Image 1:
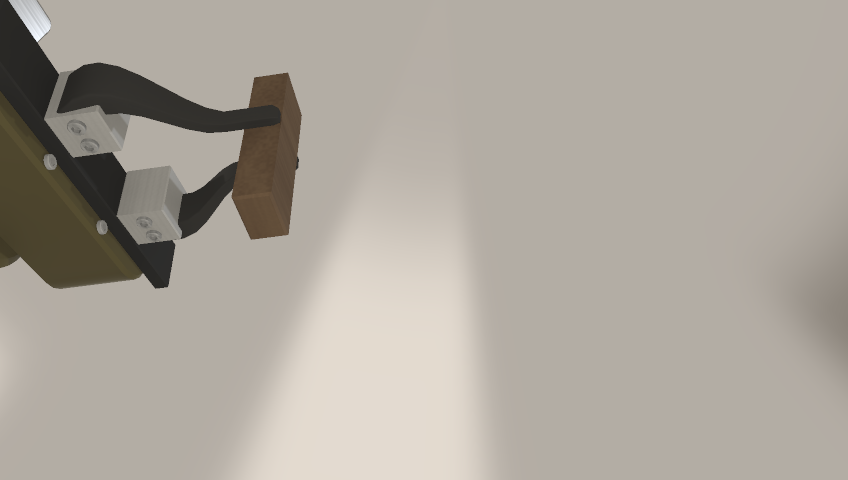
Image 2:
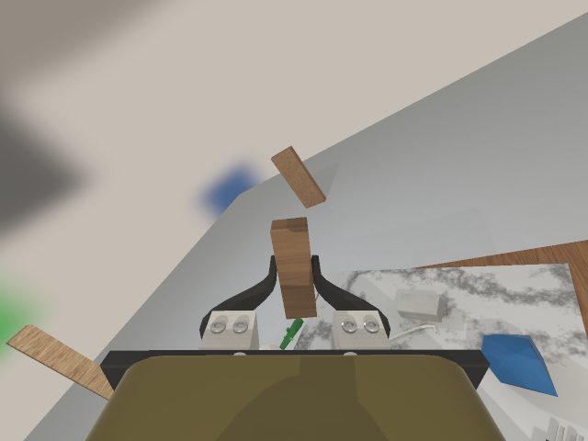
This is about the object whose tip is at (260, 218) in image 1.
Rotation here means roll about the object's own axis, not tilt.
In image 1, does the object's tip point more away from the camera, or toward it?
toward
